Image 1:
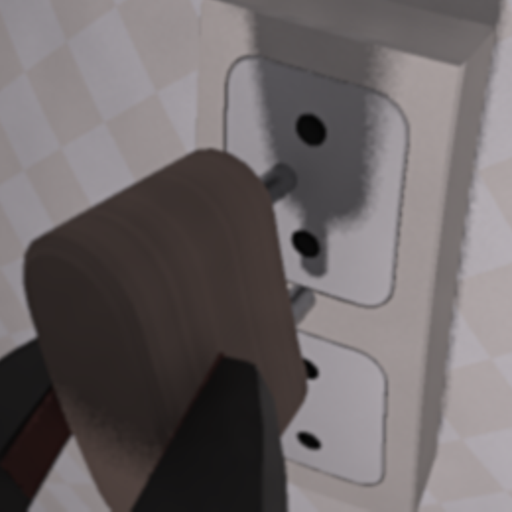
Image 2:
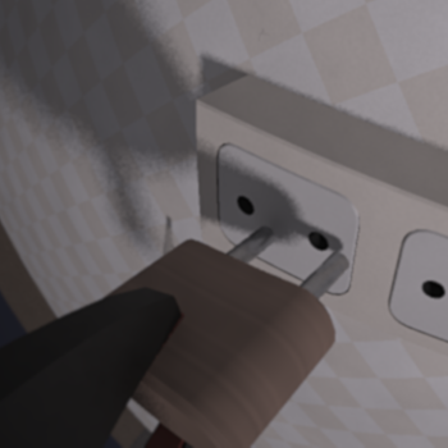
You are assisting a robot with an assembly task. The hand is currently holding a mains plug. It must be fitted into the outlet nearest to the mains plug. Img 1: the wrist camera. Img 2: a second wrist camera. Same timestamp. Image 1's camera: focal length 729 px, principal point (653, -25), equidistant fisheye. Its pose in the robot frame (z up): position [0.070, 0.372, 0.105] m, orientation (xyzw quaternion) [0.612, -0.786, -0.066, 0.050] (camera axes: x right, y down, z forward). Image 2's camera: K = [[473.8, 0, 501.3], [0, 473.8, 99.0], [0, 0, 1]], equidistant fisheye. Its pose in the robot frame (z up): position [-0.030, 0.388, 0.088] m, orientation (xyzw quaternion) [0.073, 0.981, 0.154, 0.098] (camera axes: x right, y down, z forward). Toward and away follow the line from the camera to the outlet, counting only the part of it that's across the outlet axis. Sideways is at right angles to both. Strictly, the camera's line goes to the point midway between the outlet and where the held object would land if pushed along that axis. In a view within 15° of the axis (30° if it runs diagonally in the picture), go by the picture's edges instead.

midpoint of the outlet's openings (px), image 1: (307, 189)
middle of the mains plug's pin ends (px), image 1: (294, 238)
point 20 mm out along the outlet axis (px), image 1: (240, 258)
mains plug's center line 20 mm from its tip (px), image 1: (229, 301)
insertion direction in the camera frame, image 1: [0.00, -0.16, 0.99]
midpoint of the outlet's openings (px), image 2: (280, 223)
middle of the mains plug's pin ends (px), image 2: (303, 246)
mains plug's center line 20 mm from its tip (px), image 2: (241, 301)
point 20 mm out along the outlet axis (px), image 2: (225, 278)
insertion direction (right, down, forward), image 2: [0.17, -0.32, 0.93]
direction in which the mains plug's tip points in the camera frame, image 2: [0.26, -0.27, 0.93]
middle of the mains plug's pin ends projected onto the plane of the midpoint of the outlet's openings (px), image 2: (309, 239)
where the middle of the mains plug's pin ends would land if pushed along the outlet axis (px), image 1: (301, 230)

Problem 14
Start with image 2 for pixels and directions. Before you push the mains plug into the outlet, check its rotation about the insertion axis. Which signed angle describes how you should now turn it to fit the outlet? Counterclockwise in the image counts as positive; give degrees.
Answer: -13°

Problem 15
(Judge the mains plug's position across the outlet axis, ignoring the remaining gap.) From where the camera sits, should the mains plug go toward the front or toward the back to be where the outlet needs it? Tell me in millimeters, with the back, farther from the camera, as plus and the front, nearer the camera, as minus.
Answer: +2.8 mm

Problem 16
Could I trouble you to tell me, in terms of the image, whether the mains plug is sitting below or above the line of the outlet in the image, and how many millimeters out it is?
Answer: Below, 6.8 mm

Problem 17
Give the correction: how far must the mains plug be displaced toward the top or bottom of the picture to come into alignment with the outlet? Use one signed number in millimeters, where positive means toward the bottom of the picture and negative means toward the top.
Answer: -6.8 mm

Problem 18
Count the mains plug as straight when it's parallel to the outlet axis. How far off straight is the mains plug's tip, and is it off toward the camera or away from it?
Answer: 2°, toward the camera

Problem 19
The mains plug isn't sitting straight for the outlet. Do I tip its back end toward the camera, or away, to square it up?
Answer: Toward

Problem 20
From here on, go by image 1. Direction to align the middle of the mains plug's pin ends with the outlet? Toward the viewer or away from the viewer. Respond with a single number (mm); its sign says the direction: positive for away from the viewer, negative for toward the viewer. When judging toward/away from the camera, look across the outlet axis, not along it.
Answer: -6.5

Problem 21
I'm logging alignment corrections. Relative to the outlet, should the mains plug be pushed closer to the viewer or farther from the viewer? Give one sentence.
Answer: It should be pushed closer to the viewer.

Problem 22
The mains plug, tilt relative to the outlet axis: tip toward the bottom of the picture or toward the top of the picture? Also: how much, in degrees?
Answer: 3° down

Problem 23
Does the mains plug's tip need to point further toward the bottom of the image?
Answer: No
